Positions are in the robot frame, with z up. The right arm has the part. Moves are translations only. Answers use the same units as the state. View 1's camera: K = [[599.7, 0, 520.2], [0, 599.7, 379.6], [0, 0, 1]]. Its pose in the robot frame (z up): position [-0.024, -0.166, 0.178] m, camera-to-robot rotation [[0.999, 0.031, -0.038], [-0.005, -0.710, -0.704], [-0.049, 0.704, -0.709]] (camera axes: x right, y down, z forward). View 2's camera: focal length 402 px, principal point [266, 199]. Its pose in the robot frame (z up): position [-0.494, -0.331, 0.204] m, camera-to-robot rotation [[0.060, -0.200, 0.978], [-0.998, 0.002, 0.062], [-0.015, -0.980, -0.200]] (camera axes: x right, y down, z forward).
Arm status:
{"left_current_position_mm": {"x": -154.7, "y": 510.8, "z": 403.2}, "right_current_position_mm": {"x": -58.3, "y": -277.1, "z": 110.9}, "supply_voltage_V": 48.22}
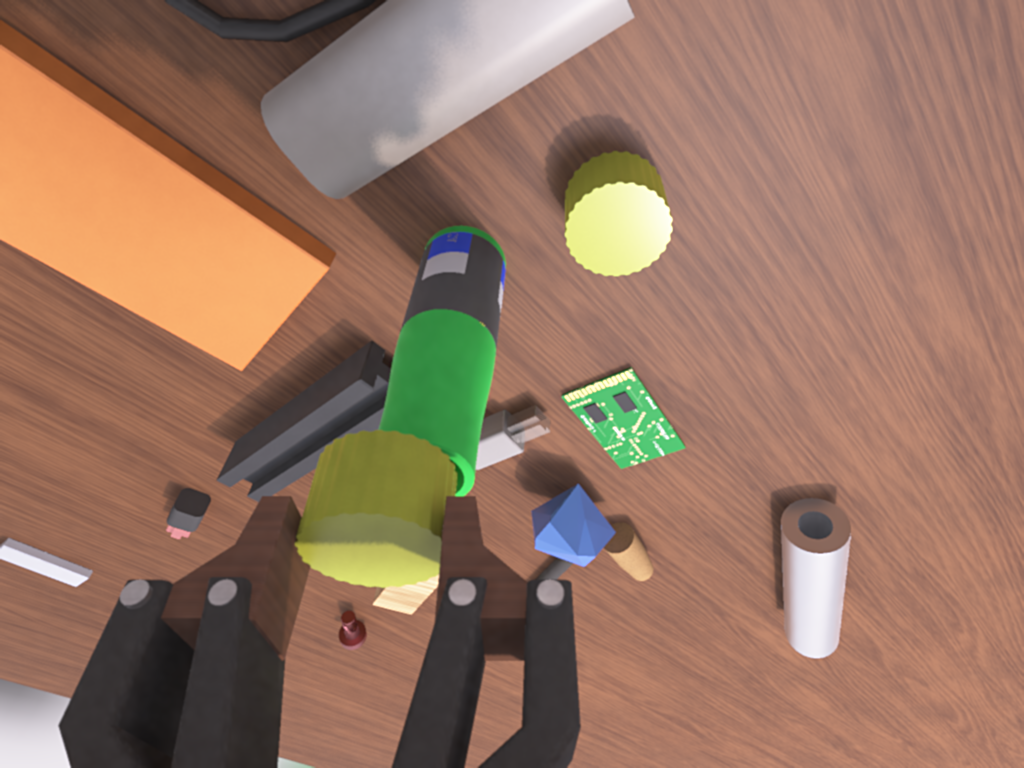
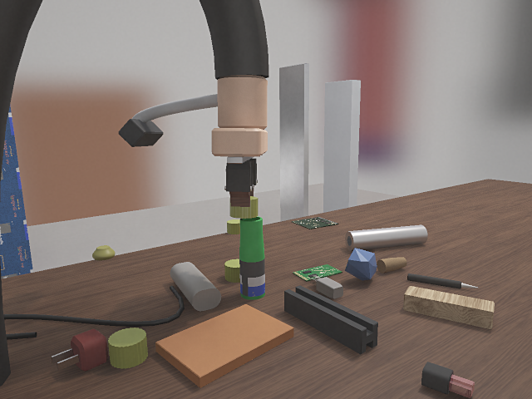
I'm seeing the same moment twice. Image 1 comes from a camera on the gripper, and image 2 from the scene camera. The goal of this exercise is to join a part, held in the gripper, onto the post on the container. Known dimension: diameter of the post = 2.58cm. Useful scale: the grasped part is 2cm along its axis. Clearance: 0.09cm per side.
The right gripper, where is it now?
{"x": -58.3, "y": -277.1, "z": 110.9}
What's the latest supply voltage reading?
48.22 V
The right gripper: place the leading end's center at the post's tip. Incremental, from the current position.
{"x": 5.9, "y": -7.4, "z": -4.9}
